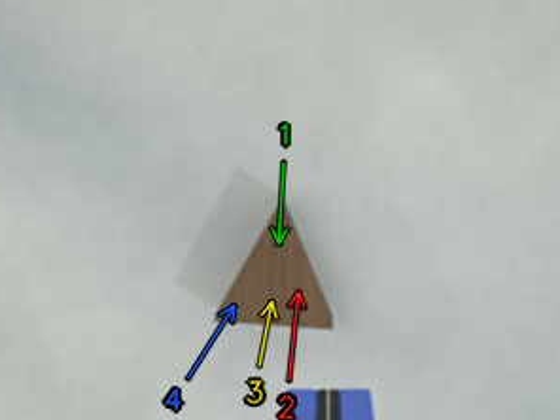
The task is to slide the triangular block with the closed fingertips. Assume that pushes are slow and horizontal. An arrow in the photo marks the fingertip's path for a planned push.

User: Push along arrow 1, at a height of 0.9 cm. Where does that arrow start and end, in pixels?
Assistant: From (283, 162) to (278, 243)

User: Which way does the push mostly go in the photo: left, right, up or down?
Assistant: down

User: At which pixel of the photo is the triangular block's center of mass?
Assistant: (276, 280)

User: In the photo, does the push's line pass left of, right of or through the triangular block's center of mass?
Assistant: Through it

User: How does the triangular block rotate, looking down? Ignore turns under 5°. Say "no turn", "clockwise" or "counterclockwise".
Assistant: no turn
